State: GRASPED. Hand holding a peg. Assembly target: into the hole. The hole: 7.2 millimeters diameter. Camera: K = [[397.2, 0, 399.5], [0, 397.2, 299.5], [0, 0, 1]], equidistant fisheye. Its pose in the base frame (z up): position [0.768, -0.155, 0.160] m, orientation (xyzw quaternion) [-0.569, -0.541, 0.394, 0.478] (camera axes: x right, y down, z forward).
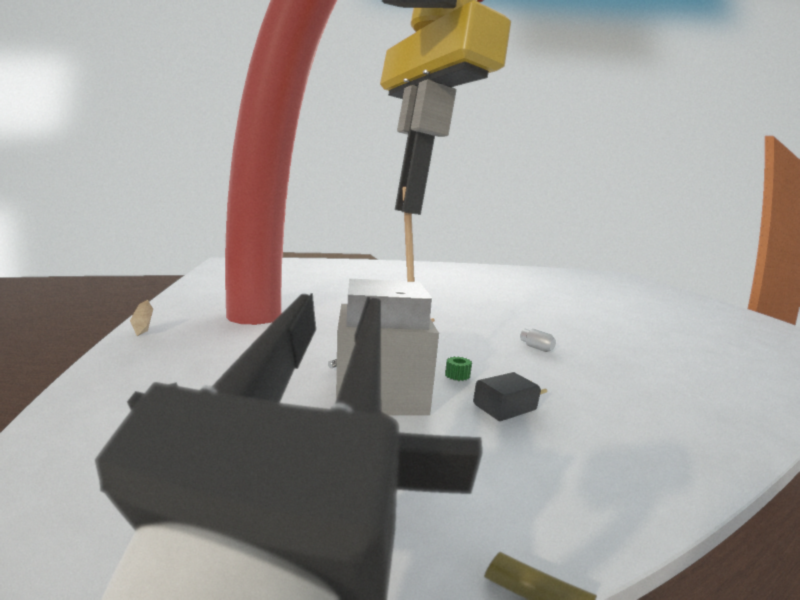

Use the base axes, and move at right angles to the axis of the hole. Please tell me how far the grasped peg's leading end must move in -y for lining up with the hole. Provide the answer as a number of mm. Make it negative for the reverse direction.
+7.8
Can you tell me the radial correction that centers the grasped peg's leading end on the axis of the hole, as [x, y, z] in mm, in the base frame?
[2.9, -7.8, 0.0]
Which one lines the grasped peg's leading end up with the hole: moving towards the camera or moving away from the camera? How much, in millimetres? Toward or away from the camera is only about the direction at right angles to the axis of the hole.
Unclear from this view: somewhere between 11.0 mm towards and 4.0 mm away. I'd look again from closer, or from another side.
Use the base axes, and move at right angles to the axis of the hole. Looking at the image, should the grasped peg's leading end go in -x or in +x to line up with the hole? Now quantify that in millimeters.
Can't tell exactly from this view: probably between 8.0 mm -x and 6.0 mm +x. A closer look or another angle would help.
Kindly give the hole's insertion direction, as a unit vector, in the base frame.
[0.00, 0.00, -1.00]
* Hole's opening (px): (400, 293)
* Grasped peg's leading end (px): (410, 282)
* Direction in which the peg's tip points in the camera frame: [0.04, 1.00, 0.02]
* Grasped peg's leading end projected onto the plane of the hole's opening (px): (410, 292)
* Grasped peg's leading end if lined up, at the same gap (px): (401, 282)
